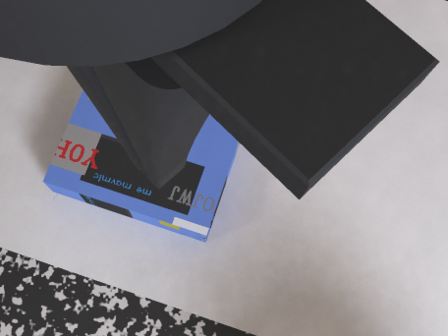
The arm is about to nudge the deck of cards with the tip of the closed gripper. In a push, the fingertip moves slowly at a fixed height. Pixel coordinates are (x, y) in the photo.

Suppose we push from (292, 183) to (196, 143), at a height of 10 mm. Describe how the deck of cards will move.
It slides, and turns counterclockwise by about 15° (seen from above).
